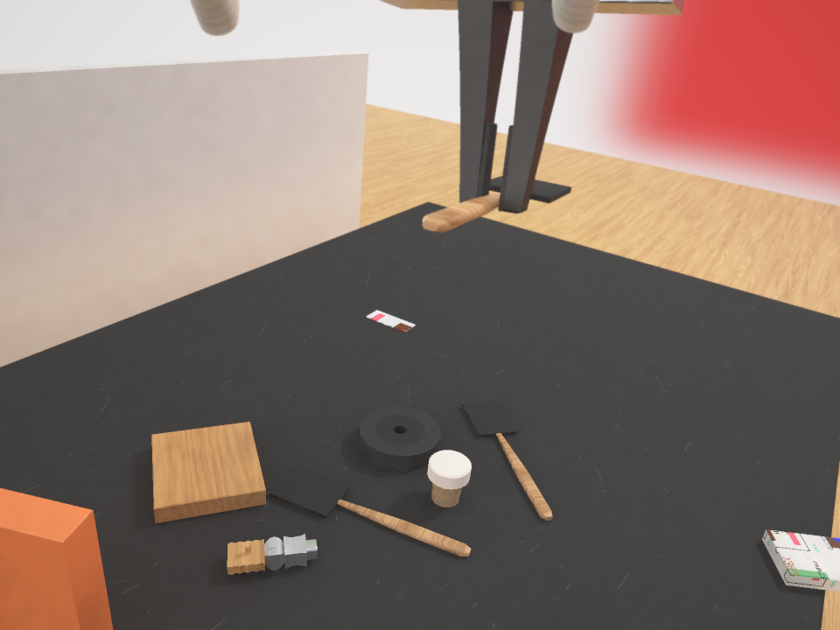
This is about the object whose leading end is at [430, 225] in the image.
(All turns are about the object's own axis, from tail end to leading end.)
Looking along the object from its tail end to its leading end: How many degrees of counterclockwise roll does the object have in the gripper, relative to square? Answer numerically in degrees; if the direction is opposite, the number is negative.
4
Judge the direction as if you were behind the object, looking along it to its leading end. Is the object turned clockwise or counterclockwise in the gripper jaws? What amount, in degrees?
counterclockwise, 4°
